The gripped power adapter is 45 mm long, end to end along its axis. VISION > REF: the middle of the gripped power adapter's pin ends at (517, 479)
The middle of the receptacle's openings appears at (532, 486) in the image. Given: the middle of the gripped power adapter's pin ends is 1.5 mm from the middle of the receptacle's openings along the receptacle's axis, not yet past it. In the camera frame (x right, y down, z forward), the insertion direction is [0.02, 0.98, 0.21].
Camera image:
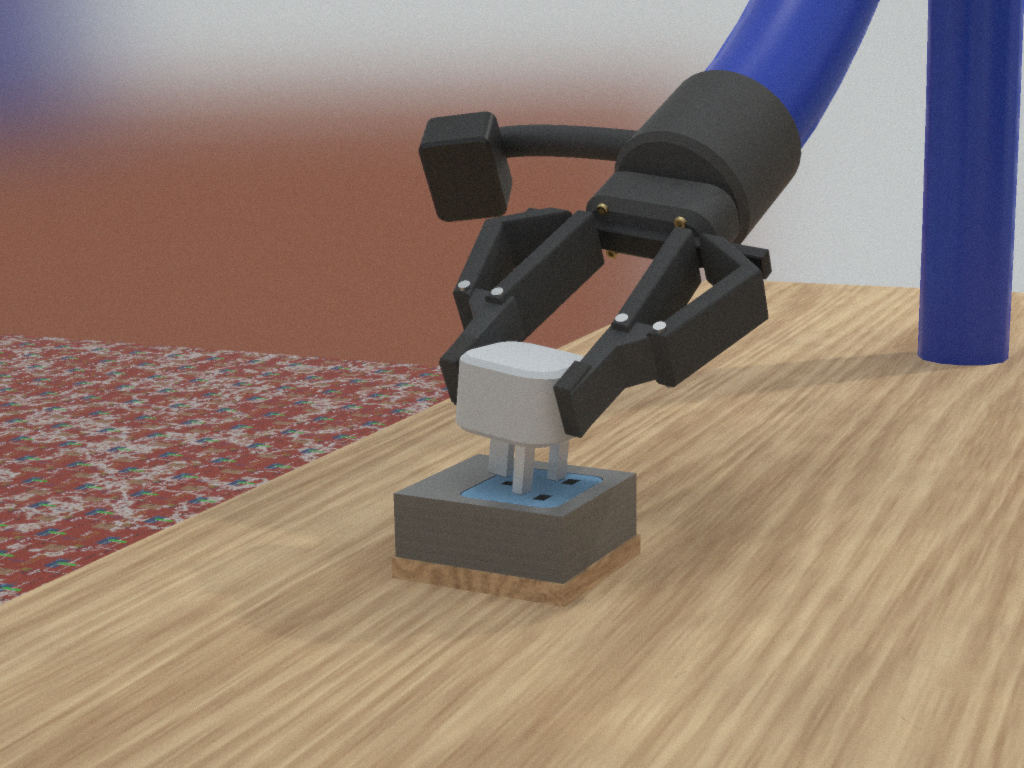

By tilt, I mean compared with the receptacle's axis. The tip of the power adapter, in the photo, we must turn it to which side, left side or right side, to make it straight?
right

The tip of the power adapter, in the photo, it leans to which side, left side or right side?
left

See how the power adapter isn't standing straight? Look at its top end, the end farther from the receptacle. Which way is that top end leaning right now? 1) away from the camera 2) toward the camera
2

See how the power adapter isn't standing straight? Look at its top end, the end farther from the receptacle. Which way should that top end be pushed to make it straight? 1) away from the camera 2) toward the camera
1

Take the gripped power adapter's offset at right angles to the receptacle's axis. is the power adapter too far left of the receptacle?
yes

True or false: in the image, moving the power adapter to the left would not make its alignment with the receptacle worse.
False

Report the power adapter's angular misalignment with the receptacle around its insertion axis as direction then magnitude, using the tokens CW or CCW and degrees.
CW 6.4

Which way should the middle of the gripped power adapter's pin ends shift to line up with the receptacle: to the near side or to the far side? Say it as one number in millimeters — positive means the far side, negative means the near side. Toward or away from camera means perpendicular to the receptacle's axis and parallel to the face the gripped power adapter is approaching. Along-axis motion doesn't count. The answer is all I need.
-4.3
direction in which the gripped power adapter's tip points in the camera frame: [-0.08, 0.96, 0.25]
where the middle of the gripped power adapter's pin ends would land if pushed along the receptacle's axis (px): (517, 483)
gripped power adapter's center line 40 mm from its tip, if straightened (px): (515, 369)
